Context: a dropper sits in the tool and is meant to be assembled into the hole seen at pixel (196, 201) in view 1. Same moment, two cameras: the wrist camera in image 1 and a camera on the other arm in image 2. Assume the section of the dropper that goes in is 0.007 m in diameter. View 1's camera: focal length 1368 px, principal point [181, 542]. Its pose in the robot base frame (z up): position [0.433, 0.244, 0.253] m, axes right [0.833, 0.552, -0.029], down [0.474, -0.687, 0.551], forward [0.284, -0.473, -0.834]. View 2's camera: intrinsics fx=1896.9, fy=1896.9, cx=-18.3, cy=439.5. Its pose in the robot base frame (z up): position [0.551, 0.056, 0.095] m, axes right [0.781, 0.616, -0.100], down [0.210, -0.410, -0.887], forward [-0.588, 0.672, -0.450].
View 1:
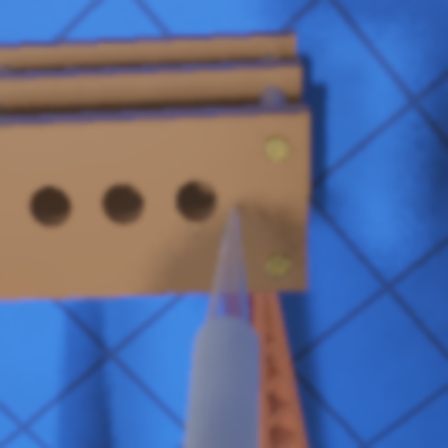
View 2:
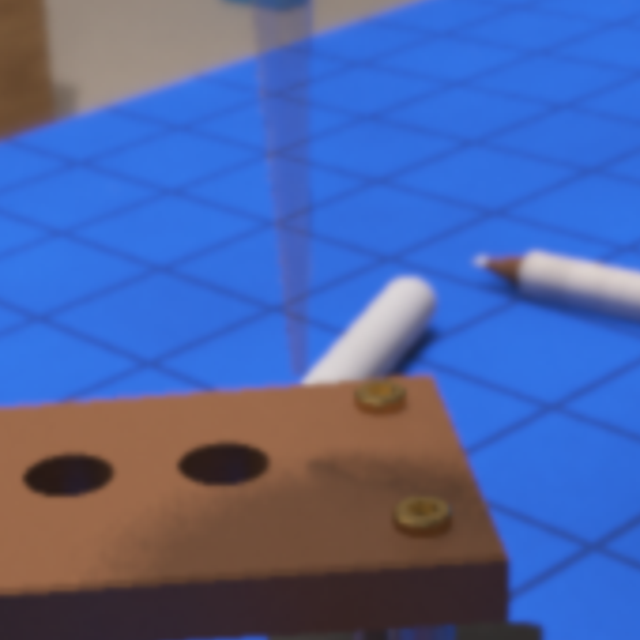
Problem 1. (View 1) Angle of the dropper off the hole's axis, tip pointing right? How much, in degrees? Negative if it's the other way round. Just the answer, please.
1
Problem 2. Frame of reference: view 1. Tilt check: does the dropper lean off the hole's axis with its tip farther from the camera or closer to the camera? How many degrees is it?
1° farther
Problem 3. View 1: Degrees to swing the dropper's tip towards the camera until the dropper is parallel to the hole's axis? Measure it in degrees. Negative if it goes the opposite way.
1
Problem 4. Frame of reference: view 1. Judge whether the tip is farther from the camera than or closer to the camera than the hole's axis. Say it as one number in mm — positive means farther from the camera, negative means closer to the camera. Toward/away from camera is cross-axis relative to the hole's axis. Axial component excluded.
-0.8
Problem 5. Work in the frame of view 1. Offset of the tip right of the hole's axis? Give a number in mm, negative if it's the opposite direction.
6.5
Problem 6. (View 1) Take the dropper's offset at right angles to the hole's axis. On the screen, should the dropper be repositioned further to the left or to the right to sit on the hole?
It should be repositioned further to the left.
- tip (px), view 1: [233, 212]
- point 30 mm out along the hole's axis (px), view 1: [192, 267]
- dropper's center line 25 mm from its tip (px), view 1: [230, 266]
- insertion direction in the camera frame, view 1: [0.03, -0.55, 0.83]
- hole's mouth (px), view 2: [223, 463]
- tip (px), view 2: [300, 373]
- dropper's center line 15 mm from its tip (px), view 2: [291, 196]
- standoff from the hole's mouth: 7.5 mm
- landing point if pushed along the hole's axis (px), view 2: [302, 455]
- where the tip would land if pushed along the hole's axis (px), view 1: [233, 197]
